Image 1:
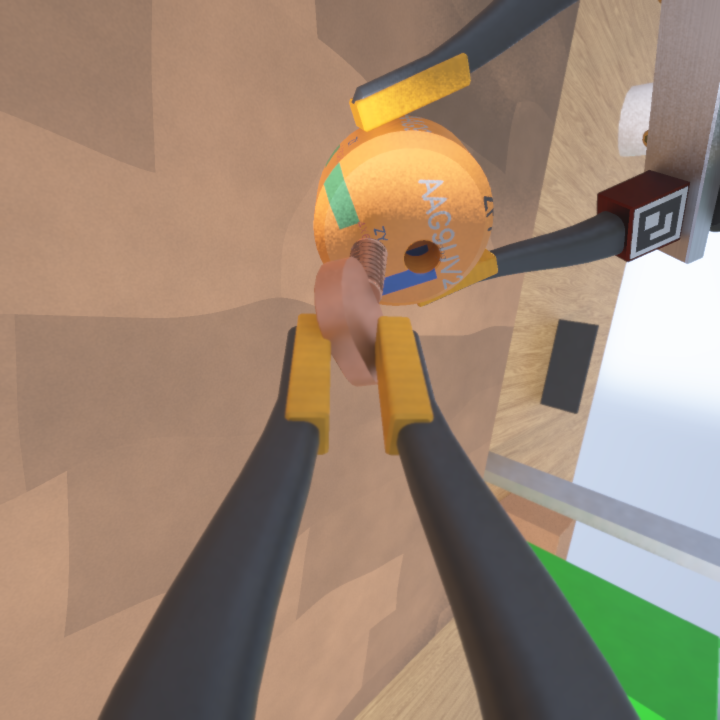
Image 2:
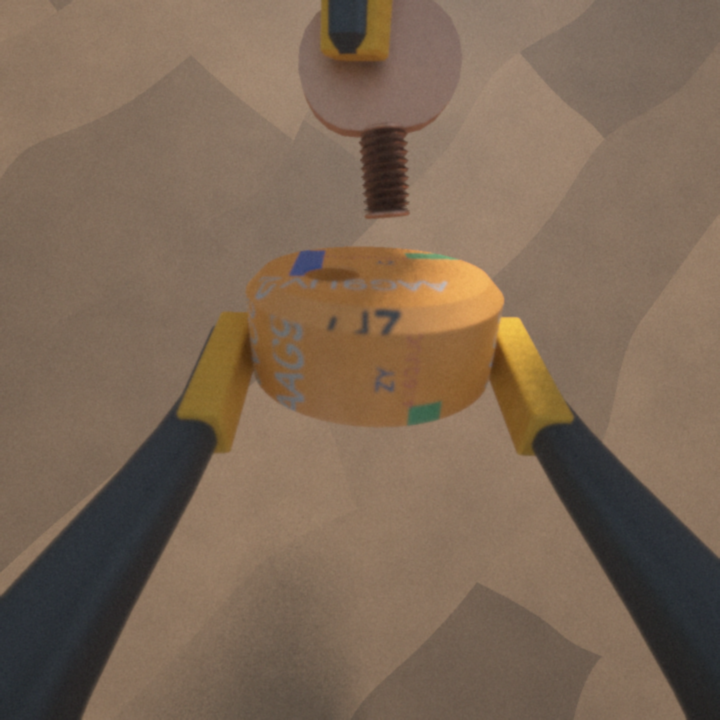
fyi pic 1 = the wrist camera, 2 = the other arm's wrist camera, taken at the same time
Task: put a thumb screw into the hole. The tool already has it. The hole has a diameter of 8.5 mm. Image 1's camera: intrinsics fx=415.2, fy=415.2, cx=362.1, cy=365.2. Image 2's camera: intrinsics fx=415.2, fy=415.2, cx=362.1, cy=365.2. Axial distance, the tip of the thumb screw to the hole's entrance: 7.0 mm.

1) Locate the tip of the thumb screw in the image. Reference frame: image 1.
[369, 253]
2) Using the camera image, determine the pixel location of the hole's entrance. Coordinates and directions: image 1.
[422, 258]
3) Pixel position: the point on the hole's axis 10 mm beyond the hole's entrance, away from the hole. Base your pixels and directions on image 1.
[428, 280]
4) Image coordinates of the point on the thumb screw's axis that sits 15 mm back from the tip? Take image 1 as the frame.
[360, 301]
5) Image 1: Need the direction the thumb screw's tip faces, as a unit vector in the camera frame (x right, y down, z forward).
[0.12, -0.77, 0.62]
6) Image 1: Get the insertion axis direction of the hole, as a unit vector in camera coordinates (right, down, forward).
[-0.03, -0.67, 0.75]
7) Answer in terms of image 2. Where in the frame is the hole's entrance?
[332, 272]
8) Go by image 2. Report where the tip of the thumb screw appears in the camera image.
[387, 216]
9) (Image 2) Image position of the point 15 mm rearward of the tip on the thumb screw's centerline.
[381, 116]
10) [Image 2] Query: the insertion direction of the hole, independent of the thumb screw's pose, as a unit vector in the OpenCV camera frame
[-0.03, 0.89, 0.46]
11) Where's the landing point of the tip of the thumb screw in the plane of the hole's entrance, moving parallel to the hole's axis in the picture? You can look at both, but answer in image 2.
[384, 258]
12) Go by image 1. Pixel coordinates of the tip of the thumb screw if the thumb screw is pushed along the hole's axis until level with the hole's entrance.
[367, 238]
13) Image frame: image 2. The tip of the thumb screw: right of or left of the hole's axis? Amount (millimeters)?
8.6 mm right
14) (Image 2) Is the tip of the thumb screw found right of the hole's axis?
yes
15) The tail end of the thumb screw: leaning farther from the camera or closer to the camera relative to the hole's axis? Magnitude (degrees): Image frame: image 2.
11.3° farther
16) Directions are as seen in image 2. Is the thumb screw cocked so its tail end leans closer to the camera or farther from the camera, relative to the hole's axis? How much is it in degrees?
11.3° farther
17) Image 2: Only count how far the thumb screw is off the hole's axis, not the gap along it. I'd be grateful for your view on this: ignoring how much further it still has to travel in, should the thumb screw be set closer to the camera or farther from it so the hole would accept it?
closer
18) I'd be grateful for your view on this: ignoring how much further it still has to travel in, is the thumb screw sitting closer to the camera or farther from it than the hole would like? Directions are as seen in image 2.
farther
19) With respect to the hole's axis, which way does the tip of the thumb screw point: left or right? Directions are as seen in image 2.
right
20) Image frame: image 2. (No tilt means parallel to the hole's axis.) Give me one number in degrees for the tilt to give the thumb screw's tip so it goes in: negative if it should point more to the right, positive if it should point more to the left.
+6.1°
